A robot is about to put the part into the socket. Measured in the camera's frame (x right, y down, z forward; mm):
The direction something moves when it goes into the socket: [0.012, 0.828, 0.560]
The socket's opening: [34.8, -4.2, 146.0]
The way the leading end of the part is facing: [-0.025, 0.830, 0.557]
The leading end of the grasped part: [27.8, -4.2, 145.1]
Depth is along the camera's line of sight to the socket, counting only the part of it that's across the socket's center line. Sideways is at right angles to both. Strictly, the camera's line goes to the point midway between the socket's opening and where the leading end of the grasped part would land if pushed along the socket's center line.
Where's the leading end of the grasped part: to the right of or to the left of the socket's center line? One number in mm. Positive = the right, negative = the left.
-6.7
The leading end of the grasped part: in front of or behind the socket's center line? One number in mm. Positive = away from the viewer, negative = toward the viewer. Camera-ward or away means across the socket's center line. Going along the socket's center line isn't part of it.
-2.5
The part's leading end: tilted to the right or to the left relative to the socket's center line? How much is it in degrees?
Left, 2.0 degrees
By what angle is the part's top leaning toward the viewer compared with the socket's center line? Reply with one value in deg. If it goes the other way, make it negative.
-0.7
